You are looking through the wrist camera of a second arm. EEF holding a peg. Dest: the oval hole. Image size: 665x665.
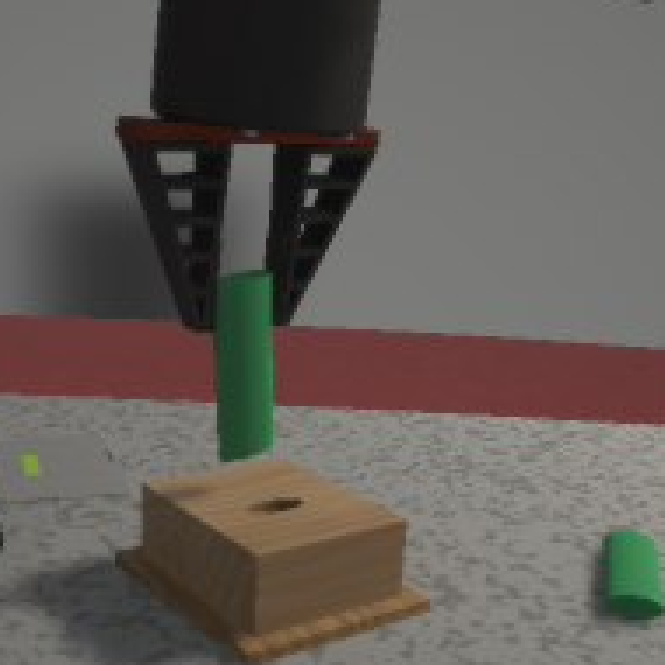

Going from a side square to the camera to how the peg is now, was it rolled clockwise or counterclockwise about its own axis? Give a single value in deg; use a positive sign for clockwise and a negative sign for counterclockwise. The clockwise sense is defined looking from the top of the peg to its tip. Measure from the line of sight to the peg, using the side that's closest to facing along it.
-32.5
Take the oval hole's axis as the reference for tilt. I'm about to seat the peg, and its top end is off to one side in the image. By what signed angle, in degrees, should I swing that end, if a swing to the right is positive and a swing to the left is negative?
3.2°
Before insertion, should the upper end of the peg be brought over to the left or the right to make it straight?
right
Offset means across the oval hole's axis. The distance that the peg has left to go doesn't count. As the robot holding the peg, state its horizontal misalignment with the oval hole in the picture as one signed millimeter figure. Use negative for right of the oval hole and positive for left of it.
+10.0 mm
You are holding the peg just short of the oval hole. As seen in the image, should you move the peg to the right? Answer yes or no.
Yes
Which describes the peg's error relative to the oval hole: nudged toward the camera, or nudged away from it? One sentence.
It's nudged away from the camera.
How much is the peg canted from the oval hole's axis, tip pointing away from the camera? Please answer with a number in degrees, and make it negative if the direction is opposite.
+11.6
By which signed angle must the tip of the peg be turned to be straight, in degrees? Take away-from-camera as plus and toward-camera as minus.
-11.6°
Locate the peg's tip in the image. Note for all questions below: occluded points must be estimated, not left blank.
(246, 450)
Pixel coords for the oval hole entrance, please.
(274, 505)
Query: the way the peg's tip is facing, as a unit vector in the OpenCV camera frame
[0.01, 0.86, 0.50]
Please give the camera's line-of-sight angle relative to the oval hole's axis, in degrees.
69.1 degrees
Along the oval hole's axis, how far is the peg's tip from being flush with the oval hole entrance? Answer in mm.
13.5 mm
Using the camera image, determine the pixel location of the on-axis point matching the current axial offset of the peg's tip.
(276, 466)
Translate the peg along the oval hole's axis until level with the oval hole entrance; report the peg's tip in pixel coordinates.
(245, 488)
